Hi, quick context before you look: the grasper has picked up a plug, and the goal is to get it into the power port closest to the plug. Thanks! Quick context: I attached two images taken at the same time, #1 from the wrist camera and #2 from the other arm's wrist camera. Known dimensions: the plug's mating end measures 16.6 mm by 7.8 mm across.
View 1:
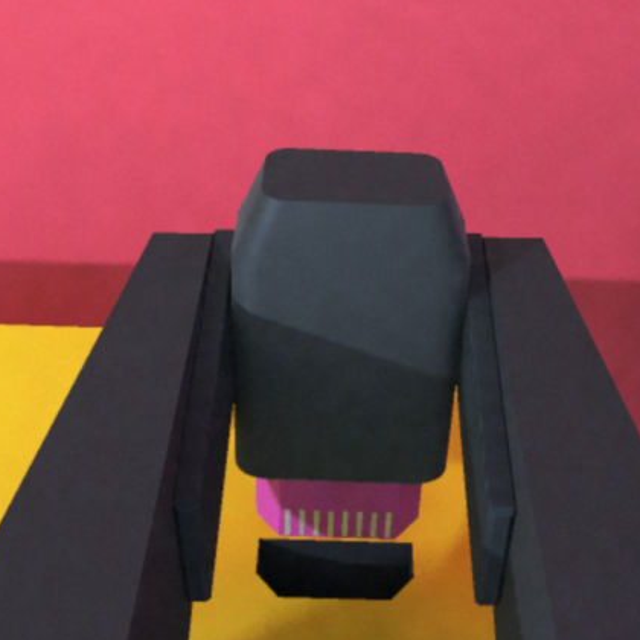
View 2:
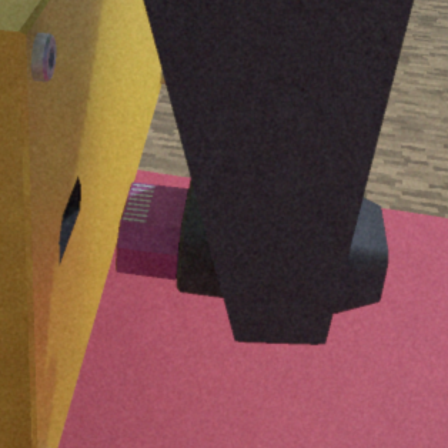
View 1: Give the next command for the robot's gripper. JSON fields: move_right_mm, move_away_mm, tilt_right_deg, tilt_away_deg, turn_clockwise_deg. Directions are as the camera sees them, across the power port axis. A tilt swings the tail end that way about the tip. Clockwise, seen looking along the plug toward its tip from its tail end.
{"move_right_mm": 0.0, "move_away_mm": 0.2, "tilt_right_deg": 0, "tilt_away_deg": 0, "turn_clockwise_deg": 0}
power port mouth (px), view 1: (335, 568)
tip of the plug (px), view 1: (337, 511)
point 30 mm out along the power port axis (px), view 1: (344, 347)
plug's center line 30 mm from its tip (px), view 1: (349, 269)
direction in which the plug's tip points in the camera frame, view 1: [-0.04, 0.83, 0.56]
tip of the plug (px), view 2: (124, 221)
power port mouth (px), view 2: (70, 215)
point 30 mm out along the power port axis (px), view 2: (257, 238)
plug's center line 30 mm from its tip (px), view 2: (316, 244)
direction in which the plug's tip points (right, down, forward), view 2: [-0.98, -0.10, 0.17]
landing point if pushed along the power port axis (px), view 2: (70, 214)
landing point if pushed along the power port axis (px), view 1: (335, 570)

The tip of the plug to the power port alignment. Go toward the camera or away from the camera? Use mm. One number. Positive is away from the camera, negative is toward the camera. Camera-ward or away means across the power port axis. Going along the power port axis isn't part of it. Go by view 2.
0.1
